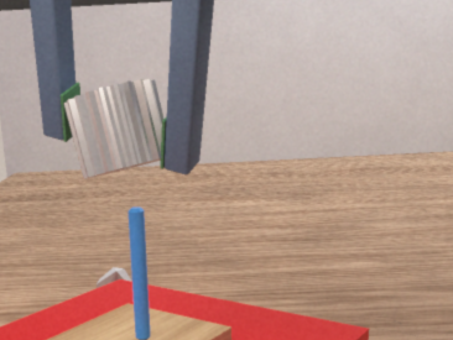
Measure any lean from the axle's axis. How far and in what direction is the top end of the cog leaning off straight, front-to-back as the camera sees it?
8° away from the camera
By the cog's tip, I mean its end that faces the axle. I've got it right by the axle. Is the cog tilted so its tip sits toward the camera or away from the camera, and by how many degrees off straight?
Tip toward the camera, 8°
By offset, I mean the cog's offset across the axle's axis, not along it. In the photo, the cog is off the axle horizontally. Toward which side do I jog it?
The right side
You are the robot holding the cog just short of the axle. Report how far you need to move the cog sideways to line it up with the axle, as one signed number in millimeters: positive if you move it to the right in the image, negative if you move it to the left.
+1.7 mm
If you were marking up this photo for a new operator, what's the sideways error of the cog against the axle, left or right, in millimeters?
Left, 1.7 mm
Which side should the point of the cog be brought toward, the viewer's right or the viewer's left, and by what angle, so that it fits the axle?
The viewer's left, 11°
